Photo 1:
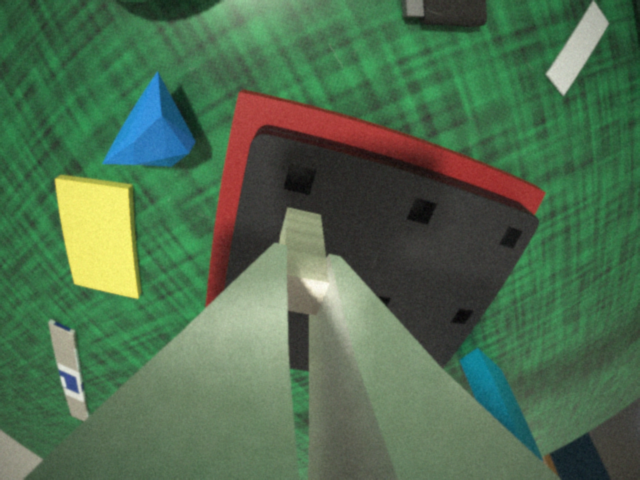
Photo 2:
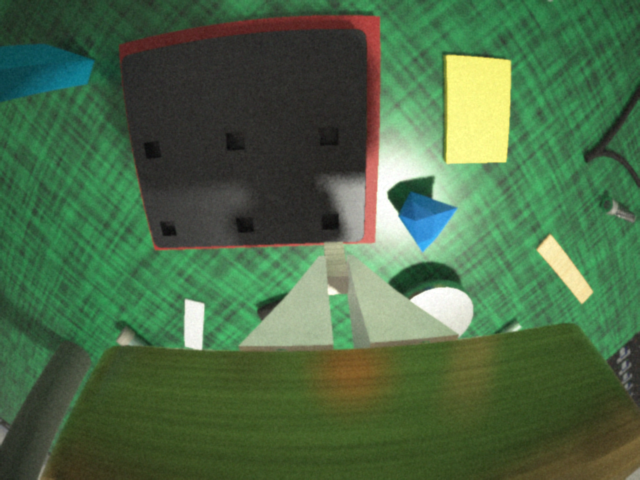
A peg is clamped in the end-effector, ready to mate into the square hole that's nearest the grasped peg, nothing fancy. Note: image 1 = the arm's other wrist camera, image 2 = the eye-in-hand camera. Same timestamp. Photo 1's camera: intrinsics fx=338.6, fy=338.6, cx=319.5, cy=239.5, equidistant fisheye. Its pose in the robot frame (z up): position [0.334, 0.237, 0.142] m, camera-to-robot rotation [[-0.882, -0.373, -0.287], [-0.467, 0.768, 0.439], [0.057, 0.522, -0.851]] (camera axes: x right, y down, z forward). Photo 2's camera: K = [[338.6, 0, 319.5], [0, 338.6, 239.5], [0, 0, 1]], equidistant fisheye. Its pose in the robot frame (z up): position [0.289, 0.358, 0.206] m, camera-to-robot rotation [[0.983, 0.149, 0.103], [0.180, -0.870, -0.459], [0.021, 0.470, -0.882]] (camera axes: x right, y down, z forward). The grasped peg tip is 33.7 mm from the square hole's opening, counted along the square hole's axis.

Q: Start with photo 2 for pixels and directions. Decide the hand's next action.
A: It's lined up and straight, so push it straight in.

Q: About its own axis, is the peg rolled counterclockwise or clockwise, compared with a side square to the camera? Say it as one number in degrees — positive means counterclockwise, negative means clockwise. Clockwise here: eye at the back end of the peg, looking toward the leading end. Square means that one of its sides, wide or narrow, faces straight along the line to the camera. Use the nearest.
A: -5.3
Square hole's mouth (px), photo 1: (299, 180)
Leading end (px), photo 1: (300, 225)
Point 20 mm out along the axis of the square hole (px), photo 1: (300, 203)
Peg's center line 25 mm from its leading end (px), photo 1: (300, 282)
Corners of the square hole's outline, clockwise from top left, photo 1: (289, 164), (316, 171), (309, 195), (283, 189)
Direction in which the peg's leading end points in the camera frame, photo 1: [-0.06, -0.52, 0.85]
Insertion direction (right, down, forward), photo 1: [-0.06, -0.52, 0.85]
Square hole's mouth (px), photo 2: (330, 222)
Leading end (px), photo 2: (333, 250)
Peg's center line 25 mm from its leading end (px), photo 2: (336, 279)
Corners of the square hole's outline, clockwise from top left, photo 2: (321, 214), (338, 214), (338, 229), (321, 230)
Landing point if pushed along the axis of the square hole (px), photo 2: (330, 221)
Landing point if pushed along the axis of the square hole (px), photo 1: (299, 181)
